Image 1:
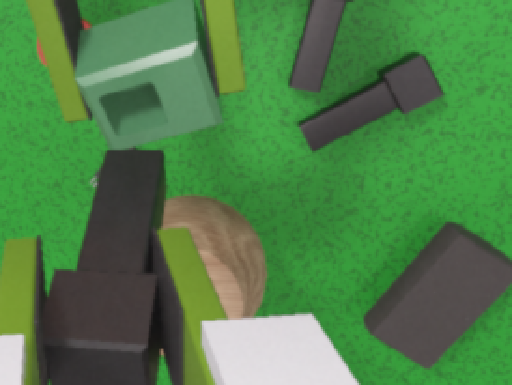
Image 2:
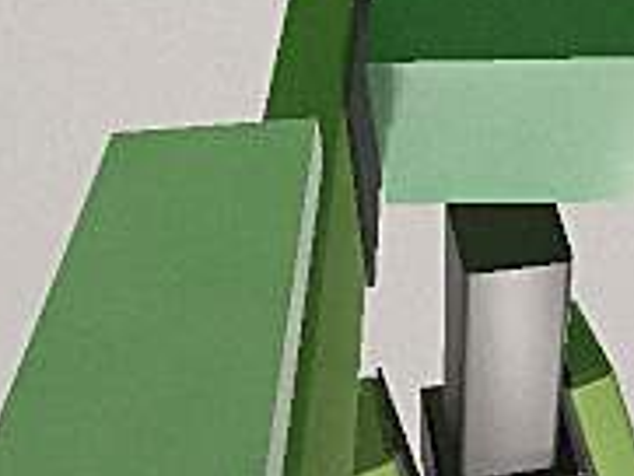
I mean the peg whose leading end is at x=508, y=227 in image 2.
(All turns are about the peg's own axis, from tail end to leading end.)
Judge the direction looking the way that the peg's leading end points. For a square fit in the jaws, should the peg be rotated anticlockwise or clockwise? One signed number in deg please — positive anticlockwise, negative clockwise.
-5
